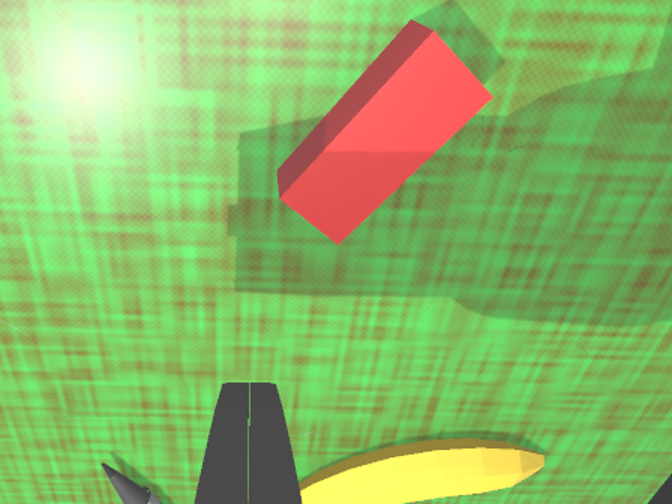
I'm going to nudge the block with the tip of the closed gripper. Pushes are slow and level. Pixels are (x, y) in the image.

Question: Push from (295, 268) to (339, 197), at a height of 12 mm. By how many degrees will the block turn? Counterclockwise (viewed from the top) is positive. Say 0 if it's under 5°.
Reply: 0
